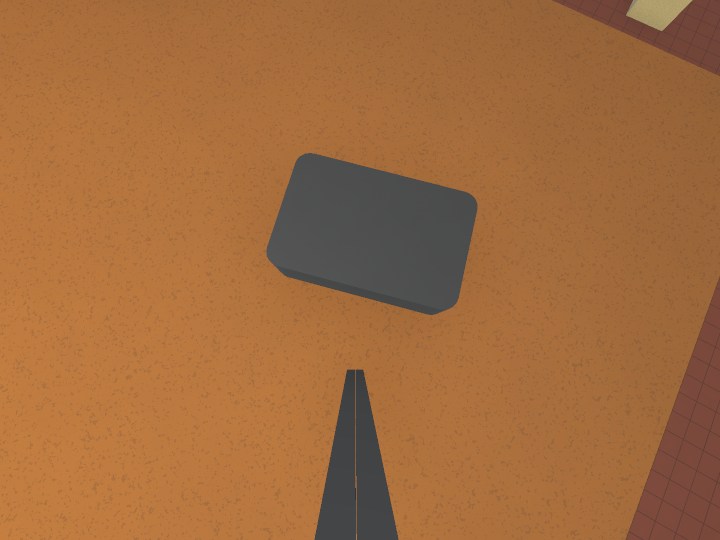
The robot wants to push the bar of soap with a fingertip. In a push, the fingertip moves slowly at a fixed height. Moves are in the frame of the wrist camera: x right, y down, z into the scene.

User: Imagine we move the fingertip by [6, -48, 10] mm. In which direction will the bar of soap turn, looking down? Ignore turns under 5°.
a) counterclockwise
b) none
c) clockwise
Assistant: b

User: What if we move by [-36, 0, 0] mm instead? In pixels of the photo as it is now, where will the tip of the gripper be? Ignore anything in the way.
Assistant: [267, 380]

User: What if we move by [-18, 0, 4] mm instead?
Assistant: [314, 377]

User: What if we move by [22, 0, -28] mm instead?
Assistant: [418, 406]
